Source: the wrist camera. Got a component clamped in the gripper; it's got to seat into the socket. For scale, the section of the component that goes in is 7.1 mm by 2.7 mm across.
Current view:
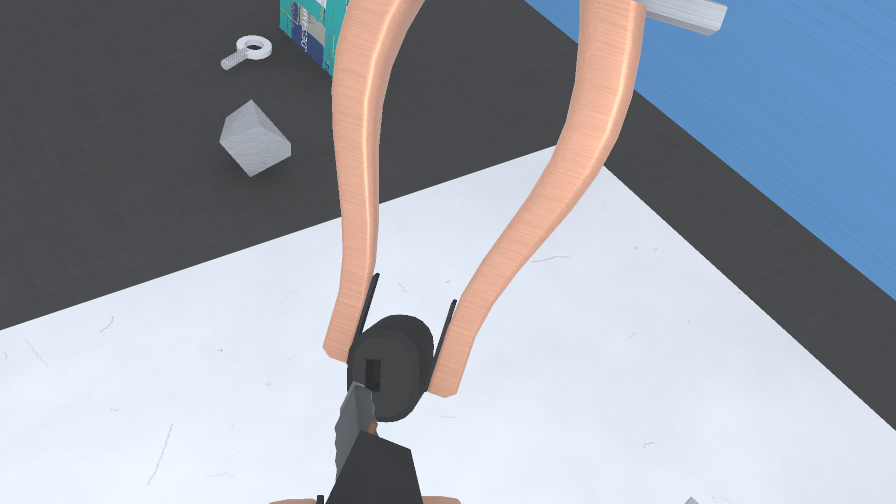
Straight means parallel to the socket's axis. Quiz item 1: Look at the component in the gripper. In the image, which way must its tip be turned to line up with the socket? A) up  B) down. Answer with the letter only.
B

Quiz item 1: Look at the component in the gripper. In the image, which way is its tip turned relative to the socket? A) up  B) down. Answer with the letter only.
A

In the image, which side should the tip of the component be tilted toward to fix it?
Right

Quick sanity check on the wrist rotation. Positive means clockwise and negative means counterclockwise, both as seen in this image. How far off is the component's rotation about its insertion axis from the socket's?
24°

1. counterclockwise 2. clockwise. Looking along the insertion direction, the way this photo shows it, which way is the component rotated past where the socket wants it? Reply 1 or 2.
2

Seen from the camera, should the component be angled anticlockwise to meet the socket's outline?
Yes
